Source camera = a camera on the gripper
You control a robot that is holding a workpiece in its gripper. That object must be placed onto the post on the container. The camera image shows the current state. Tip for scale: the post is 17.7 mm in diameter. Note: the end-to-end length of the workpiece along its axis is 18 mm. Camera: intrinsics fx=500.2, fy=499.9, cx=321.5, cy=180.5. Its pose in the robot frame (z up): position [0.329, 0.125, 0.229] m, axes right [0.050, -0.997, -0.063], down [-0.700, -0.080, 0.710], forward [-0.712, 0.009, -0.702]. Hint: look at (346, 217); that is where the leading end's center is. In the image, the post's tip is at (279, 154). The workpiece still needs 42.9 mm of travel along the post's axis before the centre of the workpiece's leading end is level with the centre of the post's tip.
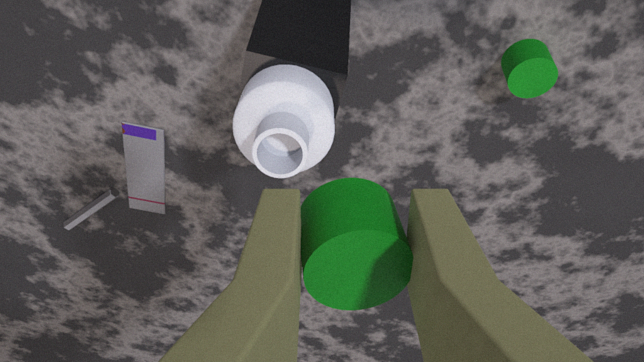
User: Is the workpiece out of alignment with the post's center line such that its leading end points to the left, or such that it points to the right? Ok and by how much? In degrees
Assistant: Left, 6.4 degrees
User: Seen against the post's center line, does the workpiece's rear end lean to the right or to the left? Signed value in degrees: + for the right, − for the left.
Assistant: 6.4
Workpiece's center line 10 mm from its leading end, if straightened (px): (348, 243)
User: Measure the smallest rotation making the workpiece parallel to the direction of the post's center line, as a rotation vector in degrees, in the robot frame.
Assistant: [-6, 5, 2]
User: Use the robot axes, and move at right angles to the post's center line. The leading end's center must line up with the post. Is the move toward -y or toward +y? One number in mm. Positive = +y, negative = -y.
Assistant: 18
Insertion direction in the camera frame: [0.00, -0.51, 0.86]
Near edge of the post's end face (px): (280, 128)
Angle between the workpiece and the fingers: 8.3 degrees
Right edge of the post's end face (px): (308, 155)
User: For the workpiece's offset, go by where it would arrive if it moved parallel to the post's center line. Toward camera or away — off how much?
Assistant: 7 mm toward the camera.
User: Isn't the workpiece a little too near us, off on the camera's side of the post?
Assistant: Yes
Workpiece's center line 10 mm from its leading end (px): (353, 246)
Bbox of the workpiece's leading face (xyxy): [297, 177, 394, 253]
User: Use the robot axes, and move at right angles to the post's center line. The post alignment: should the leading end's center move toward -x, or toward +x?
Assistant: -x
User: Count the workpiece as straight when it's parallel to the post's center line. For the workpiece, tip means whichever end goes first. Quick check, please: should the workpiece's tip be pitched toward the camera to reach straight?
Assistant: No
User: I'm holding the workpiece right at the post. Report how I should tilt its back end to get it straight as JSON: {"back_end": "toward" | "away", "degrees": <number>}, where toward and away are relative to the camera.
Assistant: {"back_end": "toward", "degrees": 4.6}
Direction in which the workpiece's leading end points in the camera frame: [-0.11, -0.58, 0.81]
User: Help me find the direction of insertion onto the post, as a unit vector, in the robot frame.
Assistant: [-0.26, 0.05, -0.96]
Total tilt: 7.9 degrees
